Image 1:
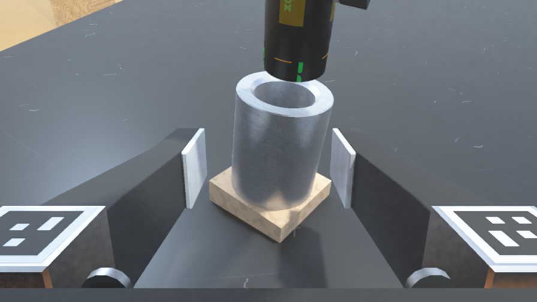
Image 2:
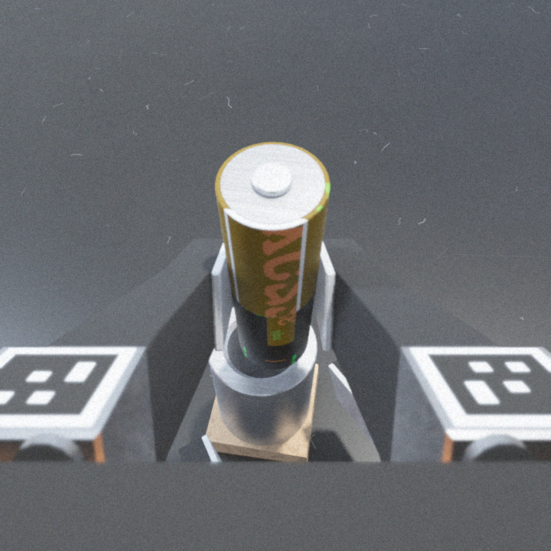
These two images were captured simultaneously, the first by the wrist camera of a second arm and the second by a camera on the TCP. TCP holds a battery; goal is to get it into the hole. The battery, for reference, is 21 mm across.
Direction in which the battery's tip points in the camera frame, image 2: [0.00, 0.52, 0.85]
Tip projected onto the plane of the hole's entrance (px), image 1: (289,98)
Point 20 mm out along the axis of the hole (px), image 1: (293,37)

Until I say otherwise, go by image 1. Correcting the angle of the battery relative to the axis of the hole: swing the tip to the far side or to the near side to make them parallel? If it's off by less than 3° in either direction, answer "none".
Near side

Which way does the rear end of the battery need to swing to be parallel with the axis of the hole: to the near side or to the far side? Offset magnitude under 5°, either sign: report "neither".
Far side

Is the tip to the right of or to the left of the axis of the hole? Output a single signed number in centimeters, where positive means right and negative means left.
0.18

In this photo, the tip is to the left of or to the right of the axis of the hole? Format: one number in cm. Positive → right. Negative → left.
0.18
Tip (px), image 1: (294,66)
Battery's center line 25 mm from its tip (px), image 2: (273,298)
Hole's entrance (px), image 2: (262,343)
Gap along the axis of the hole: 1.21 cm
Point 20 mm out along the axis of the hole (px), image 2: (261,309)
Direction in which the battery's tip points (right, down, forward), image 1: [-0.04, 0.74, 0.68]
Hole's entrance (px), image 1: (285,90)
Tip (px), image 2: (273,337)
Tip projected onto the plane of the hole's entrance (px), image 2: (273,356)

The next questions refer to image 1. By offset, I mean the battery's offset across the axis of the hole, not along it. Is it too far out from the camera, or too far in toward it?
Too far in toward the camera, 5.8 mm.
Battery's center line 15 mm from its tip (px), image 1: (298,23)
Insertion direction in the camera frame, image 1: [-0.11, 0.80, 0.58]

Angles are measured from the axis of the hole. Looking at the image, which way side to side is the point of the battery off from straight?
Right
